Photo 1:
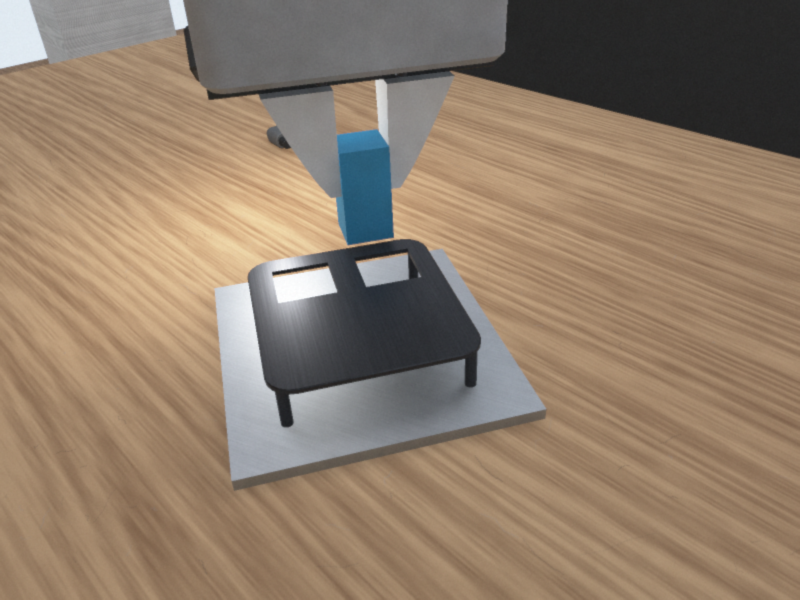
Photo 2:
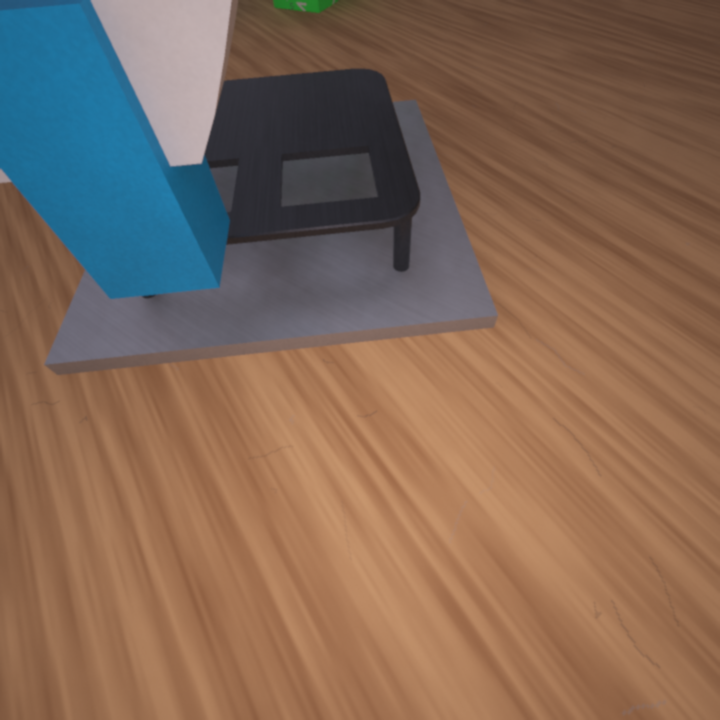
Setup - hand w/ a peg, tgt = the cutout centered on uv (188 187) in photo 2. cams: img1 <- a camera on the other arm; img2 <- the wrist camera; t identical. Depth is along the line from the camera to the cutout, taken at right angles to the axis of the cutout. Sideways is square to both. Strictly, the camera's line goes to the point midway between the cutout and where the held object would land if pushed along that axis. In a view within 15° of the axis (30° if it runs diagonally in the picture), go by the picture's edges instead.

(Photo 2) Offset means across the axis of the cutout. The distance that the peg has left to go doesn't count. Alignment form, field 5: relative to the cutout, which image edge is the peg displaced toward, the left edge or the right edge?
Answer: Left edge
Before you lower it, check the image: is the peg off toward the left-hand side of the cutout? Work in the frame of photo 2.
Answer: Yes
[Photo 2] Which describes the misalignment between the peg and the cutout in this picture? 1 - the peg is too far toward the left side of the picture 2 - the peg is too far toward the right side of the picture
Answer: 1
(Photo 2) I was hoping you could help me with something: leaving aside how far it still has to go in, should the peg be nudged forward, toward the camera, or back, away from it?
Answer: back
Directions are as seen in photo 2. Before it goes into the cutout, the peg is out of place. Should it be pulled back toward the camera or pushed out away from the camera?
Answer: Pushed out
